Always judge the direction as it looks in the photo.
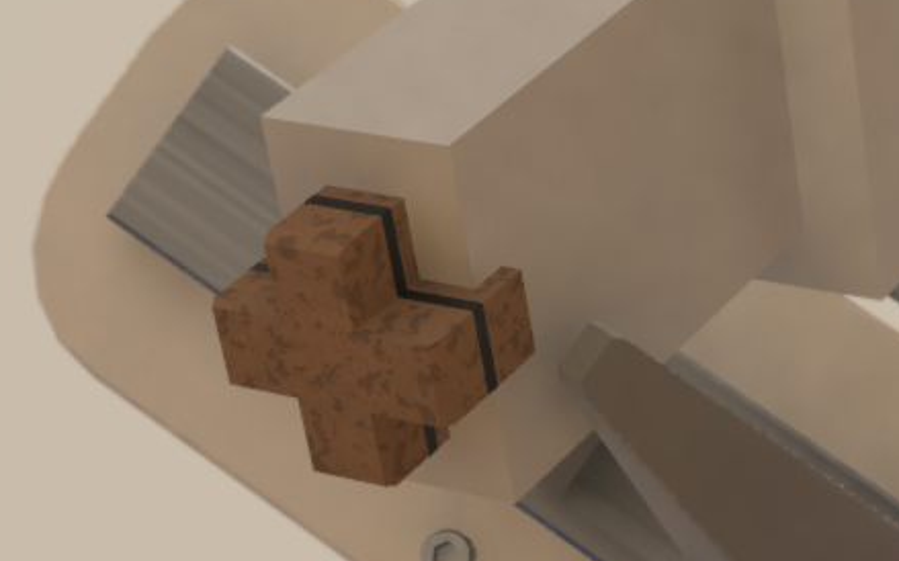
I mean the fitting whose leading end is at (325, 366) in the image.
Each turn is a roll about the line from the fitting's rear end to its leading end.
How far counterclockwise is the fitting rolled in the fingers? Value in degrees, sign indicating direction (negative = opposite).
+26
